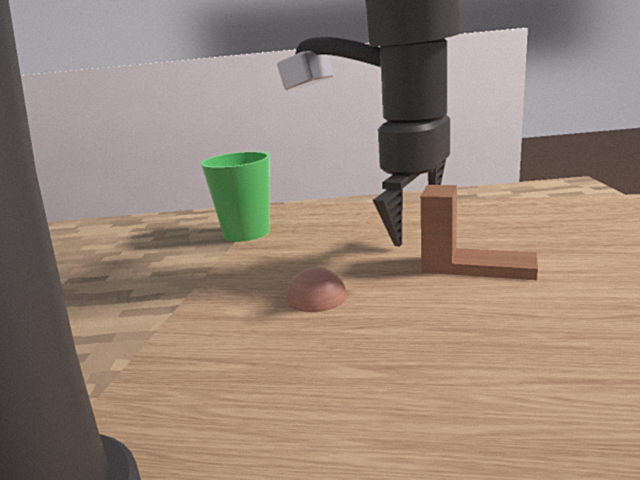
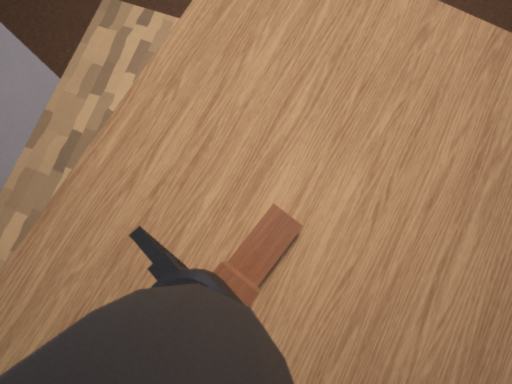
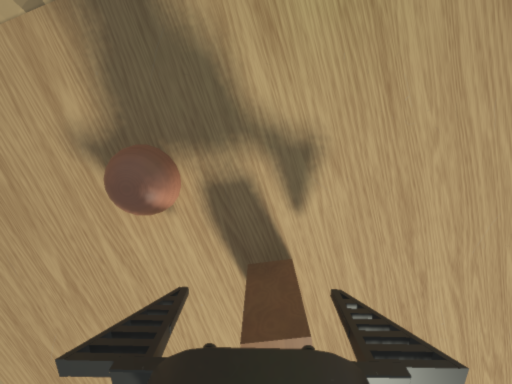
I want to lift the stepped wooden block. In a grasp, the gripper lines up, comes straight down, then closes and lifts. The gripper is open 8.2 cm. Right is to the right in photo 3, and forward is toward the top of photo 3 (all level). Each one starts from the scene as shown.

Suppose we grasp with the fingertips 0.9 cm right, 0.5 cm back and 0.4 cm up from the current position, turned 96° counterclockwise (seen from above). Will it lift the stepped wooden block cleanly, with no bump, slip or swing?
Yes

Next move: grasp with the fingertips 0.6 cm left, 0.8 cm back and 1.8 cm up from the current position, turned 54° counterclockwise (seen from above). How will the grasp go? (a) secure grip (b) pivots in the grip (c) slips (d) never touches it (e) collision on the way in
c

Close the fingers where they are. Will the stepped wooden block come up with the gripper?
No

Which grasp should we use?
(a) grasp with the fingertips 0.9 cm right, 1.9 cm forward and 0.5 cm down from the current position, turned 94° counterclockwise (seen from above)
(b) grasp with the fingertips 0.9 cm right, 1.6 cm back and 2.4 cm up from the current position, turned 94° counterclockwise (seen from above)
(b)

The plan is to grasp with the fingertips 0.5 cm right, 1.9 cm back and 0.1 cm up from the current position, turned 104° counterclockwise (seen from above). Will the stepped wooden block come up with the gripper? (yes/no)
yes

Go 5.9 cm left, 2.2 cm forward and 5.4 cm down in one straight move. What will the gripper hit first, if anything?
The stepped wooden block

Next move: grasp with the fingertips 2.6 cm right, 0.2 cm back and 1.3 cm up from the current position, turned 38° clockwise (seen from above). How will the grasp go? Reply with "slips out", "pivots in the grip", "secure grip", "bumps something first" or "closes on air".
slips out

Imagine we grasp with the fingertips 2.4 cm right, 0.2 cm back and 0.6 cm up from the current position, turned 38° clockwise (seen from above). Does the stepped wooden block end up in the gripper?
No.

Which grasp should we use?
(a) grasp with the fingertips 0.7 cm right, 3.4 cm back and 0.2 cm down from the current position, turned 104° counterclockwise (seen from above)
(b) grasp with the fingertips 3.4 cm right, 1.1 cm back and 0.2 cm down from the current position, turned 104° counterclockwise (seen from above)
(a)

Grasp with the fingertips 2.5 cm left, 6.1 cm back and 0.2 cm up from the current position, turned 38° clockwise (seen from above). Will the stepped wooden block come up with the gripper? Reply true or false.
false

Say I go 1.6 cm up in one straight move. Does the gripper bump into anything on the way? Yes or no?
No

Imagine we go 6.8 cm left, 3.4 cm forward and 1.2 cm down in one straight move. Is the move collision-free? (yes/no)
yes
